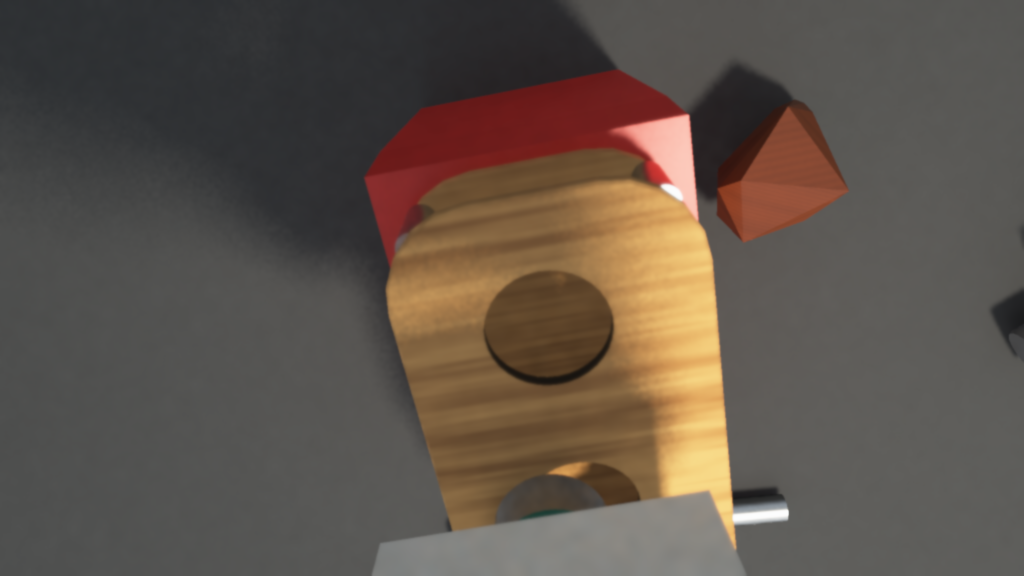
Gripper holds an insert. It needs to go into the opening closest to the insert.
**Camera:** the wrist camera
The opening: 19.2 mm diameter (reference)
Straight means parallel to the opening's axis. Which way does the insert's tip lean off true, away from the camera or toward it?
Away
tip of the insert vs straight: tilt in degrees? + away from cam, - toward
+6°
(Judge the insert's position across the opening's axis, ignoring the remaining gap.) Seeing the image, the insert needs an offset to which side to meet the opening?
The right
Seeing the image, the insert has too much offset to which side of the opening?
The left
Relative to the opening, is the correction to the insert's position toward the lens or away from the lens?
Toward the lens
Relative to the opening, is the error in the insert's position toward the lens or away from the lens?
Away from the lens
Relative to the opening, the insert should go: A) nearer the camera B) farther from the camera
A
